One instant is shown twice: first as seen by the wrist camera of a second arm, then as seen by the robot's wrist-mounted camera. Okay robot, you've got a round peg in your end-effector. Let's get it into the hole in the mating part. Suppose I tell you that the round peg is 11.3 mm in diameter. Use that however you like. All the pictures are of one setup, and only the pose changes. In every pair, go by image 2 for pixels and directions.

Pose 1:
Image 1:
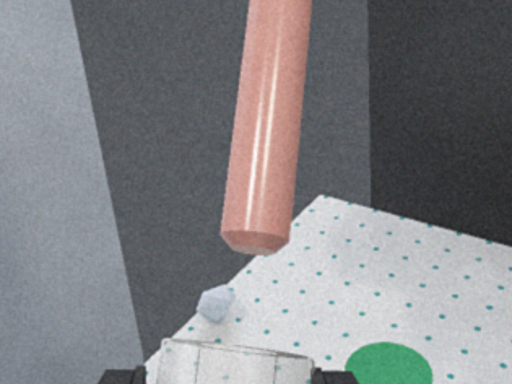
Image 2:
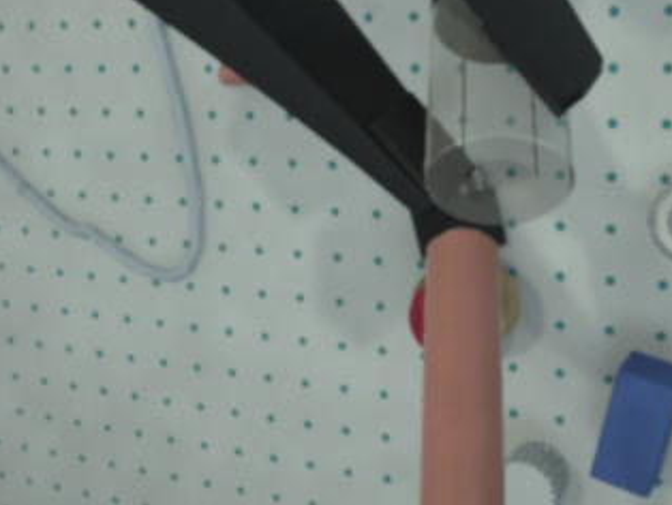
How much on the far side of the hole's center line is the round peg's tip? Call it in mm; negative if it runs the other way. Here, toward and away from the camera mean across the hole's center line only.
-5.2
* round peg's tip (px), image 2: (463, 241)
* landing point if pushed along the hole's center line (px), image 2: (463, 165)

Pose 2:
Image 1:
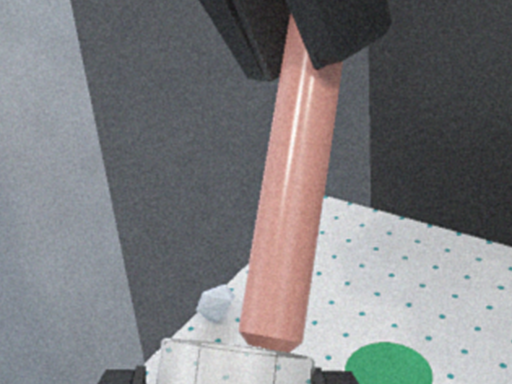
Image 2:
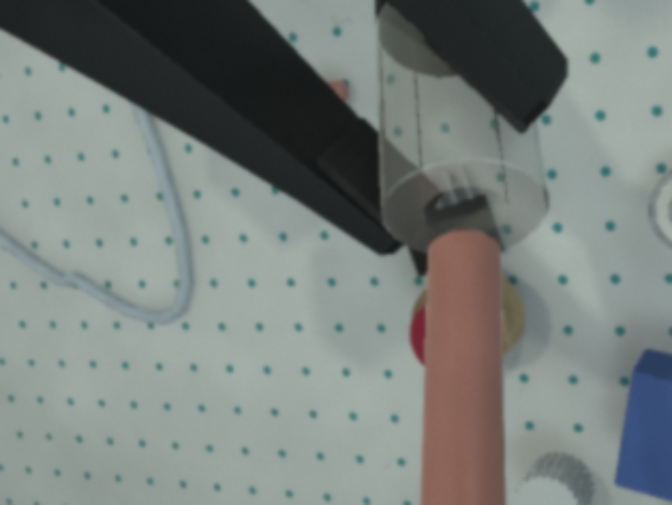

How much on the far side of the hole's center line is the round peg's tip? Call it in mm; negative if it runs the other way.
6.5
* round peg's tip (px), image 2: (464, 241)
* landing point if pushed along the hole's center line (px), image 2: (464, 237)

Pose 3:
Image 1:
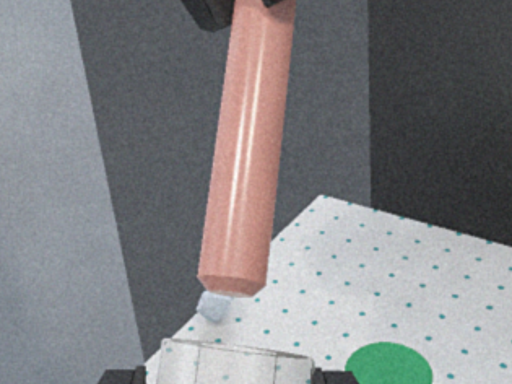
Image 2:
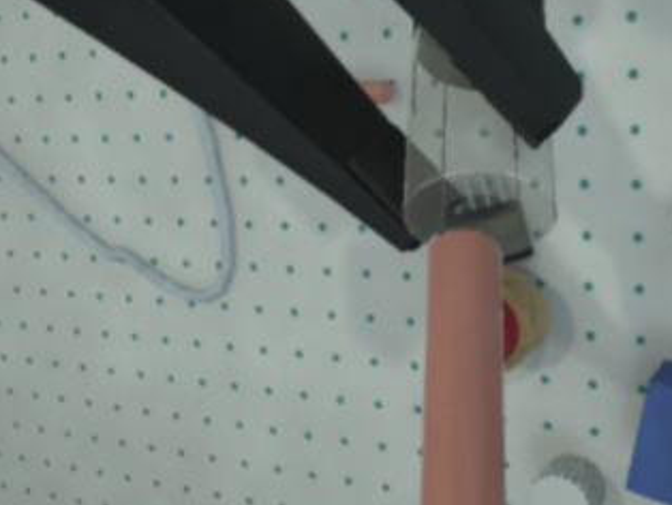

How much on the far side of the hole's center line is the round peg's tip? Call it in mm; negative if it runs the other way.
-5.2
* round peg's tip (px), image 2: (464, 241)
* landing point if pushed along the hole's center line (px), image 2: (465, 199)
